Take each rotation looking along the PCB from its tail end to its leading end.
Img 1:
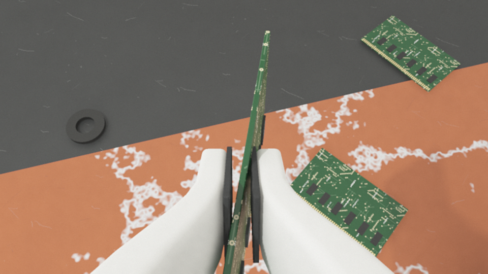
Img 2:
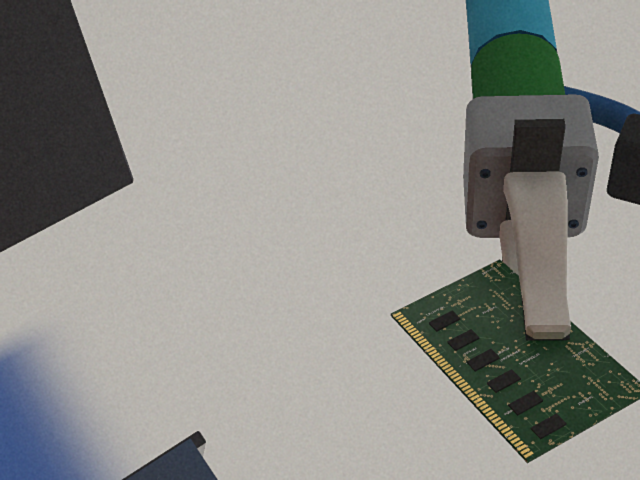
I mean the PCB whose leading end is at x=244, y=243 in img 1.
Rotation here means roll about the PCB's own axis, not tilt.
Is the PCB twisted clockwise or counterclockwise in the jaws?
clockwise
